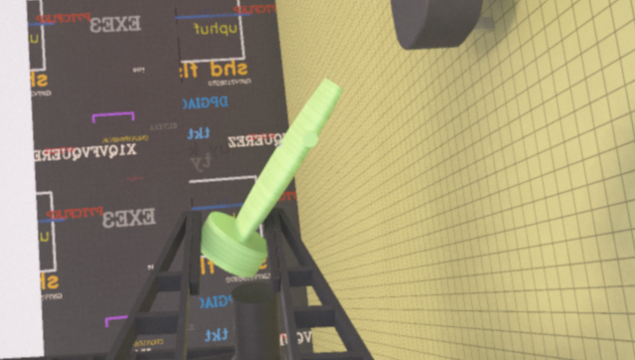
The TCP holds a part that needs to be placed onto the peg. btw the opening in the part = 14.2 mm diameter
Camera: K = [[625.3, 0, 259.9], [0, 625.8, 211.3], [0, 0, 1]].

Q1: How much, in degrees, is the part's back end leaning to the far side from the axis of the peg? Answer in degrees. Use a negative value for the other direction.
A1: 1

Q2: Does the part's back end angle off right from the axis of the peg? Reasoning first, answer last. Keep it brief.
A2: Leading end at (225, 256)
50 mm back along its center line: (319, 106)
If it were straight, that would be at (211, 80)
The difference has a component of 107.3 px right
At about 3.78 px/mm, that's 107.3 / 3.78 = 28.4 mm
Its back end leans asin(28.4 / 50) = 35° that way, so its leading end points left
So: yes

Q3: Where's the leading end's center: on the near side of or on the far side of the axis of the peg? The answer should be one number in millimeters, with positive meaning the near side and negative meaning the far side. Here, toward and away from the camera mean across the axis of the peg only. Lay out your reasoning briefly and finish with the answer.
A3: Leading end at (225, 256), peg at (254, 292)
Gap along the axis ≈ 9.0 mm
Pushed straight on, it lands at (227, 285)
Its miss has a component of 9.2 px to the far side
Scale that way ≈ 1.53 px/mm
Offset = 9.2 / 1.53 = 6.0 mm
So: -6.0
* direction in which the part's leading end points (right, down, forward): [-0.52, 0.82, 0.24]
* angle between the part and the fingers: 102°
